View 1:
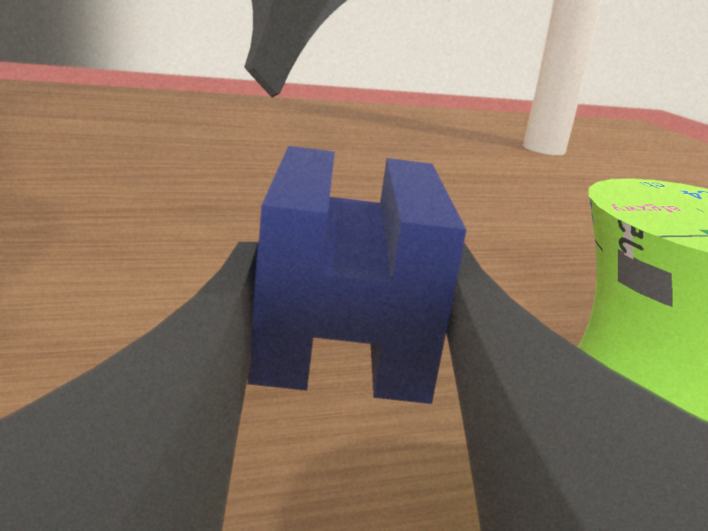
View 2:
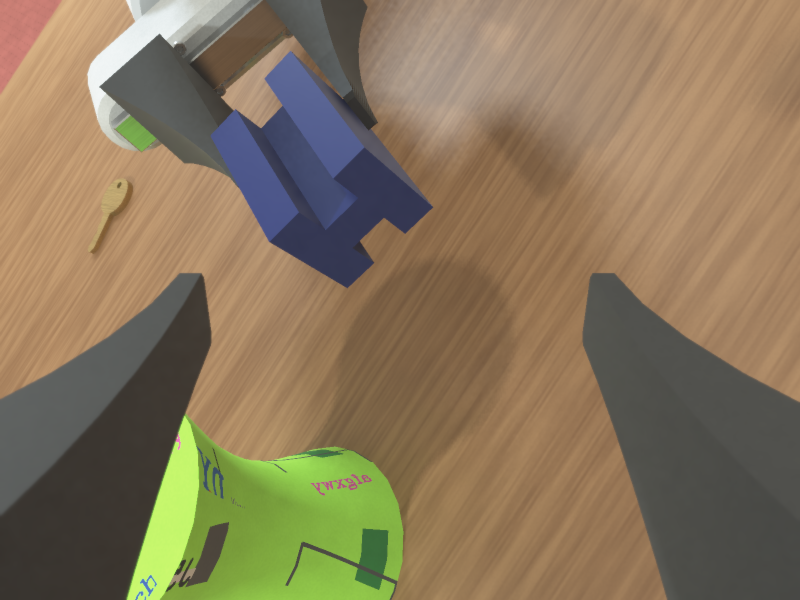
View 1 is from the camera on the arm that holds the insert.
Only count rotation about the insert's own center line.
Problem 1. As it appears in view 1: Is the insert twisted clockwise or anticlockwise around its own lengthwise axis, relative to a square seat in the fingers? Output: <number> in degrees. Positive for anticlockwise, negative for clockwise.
-7
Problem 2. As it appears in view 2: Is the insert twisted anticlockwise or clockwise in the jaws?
Anticlockwise
